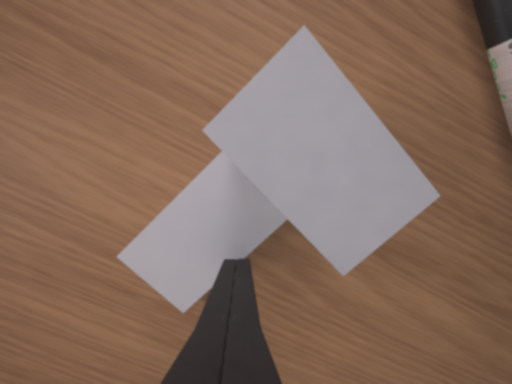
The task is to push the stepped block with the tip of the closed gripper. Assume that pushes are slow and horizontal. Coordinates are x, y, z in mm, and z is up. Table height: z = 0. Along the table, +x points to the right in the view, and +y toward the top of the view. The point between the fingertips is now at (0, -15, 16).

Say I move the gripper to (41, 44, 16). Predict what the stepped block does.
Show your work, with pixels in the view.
The push goes from (237, 267) to (317, 159).
In the view, it goes mostly up.
The center of mass is at (260, 187).
The push's line passes right of the center of mass.
Pushing up, right of the center of mass, turns it counterclockwise.
Answer: It slides, and turns counterclockwise by about 45° (seen from above).

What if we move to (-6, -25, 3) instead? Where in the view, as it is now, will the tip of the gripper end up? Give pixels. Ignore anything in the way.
(229, 270)

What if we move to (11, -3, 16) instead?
(257, 246)

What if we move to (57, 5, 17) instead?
(343, 233)

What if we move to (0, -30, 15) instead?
(238, 290)

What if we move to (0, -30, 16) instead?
(236, 291)
